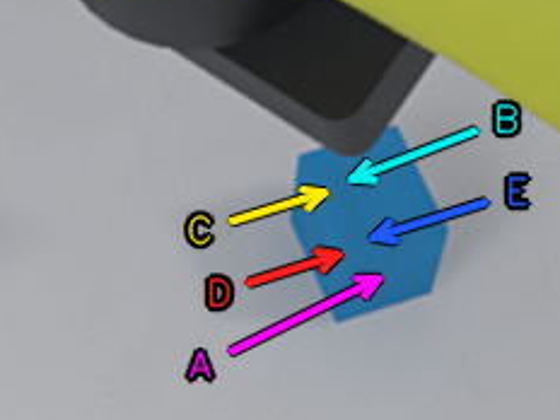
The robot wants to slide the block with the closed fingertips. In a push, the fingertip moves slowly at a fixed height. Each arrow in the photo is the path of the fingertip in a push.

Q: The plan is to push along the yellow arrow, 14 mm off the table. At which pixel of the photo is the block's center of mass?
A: (366, 225)

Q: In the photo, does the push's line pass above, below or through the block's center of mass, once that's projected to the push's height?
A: Above it

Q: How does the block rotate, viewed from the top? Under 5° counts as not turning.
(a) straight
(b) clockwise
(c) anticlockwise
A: b
